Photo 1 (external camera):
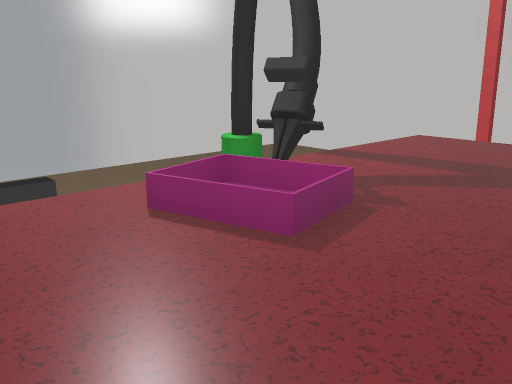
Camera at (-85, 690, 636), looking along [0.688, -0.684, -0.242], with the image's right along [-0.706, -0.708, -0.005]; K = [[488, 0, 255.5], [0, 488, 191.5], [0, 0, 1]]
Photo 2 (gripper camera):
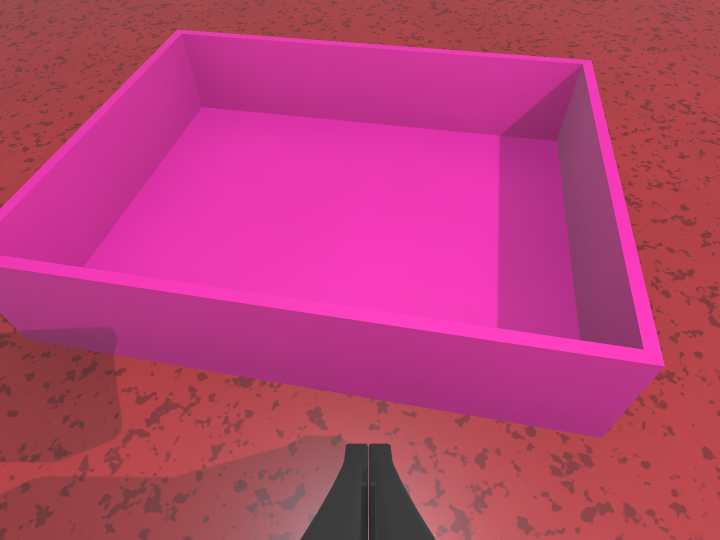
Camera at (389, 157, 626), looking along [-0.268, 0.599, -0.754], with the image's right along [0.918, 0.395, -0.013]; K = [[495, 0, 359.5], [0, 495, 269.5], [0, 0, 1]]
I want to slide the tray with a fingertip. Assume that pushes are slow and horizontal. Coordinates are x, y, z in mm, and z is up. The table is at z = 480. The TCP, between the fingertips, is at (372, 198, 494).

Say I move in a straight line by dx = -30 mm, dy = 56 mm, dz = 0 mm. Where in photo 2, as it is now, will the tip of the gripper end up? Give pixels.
(351, 288)

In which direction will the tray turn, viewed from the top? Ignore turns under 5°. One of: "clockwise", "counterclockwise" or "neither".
neither
